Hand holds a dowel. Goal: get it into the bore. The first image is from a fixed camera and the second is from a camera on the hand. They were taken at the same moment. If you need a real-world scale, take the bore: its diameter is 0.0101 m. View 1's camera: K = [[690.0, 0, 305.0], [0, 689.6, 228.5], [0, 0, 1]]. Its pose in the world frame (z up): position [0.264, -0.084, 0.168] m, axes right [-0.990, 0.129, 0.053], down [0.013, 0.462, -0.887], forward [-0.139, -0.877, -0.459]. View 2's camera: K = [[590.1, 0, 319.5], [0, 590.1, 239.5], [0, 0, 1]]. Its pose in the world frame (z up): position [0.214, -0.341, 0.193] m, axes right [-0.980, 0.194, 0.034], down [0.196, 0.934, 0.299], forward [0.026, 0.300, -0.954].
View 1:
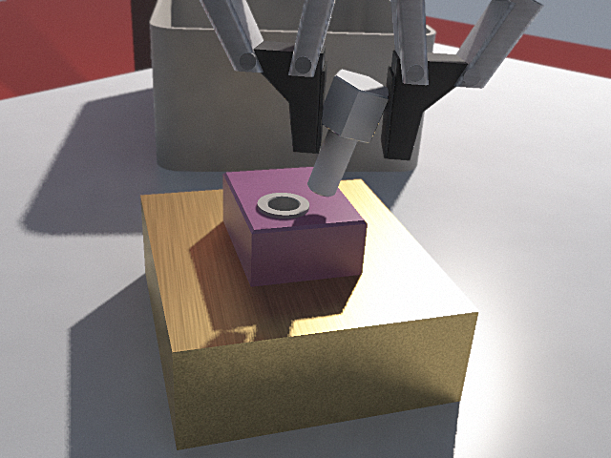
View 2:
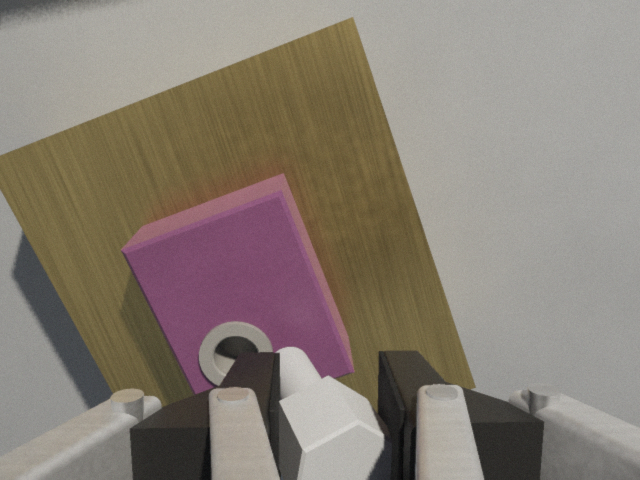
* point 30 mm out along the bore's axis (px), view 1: [287, 111]
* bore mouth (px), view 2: [236, 357]
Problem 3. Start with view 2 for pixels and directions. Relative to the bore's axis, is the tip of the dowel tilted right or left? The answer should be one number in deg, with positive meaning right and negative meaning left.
-17
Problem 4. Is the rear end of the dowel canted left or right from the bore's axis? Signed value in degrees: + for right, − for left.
+17
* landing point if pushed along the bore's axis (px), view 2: [287, 353]
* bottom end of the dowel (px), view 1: [320, 190]
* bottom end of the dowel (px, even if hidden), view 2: [286, 365]
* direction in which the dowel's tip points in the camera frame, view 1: [-0.34, 0.83, 0.45]
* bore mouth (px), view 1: [283, 203]
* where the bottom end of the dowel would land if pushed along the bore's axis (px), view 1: [319, 205]
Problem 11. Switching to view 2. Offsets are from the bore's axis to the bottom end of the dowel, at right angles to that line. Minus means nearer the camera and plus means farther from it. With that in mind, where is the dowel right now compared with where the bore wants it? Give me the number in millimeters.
-2 mm
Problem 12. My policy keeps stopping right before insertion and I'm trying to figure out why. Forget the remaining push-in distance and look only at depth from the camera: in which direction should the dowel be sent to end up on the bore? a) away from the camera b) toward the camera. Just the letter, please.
a
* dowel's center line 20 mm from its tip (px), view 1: [343, 133]
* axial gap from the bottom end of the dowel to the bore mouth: 5 mm
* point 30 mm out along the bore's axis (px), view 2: [218, 441]
